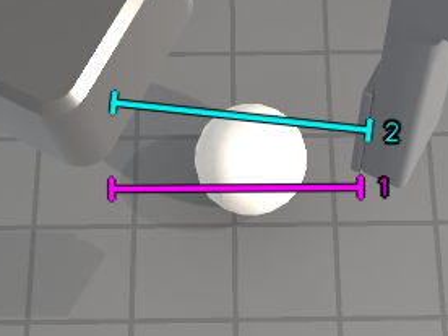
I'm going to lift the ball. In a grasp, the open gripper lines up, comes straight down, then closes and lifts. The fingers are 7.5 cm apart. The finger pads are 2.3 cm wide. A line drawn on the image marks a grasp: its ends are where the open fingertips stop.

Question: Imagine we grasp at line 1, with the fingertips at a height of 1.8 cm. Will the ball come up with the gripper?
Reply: Yes
